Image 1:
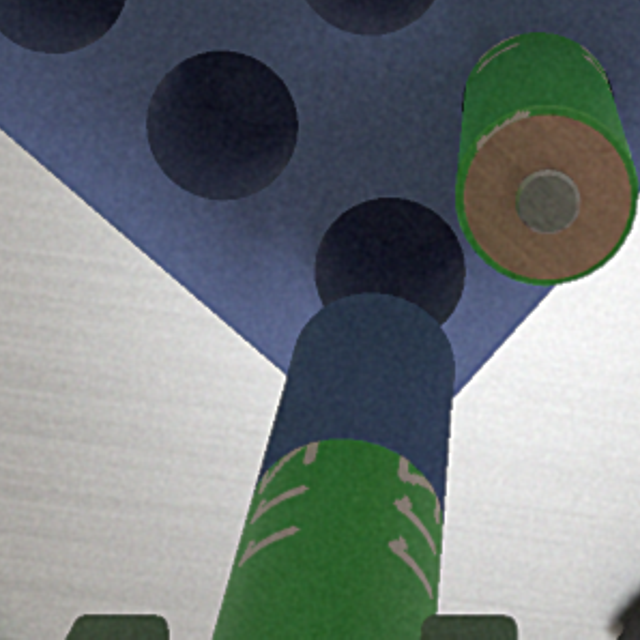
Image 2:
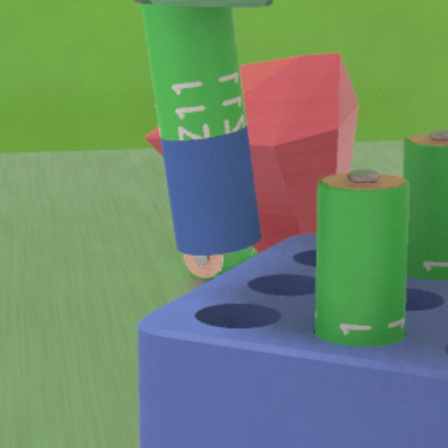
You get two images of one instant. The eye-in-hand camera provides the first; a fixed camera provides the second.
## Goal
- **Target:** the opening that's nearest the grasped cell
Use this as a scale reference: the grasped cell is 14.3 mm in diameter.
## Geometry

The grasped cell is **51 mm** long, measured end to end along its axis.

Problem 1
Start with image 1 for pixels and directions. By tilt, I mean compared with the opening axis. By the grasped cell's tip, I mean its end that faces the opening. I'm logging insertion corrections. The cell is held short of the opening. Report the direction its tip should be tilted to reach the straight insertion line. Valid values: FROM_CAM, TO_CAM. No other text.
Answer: FROM_CAM

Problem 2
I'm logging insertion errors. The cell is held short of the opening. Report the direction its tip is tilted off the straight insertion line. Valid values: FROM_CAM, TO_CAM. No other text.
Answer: TO_CAM

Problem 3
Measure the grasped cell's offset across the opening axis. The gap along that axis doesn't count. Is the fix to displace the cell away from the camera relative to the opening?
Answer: No
